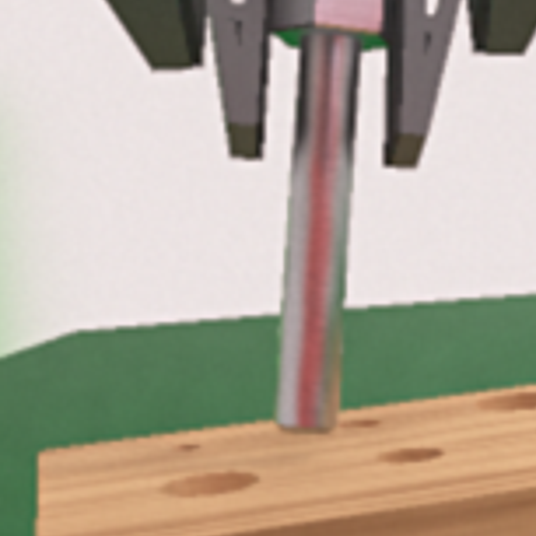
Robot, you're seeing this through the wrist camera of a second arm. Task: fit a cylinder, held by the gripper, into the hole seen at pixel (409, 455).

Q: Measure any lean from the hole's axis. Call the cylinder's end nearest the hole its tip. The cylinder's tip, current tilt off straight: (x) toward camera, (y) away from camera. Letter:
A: x
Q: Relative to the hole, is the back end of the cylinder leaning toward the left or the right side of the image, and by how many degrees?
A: Toward the right side, 9 degrees
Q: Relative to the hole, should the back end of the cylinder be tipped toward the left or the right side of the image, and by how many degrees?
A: Toward the left side, 9 degrees
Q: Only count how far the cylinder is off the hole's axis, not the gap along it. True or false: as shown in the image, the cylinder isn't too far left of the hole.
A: False
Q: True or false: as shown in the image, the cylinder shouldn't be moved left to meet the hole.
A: True
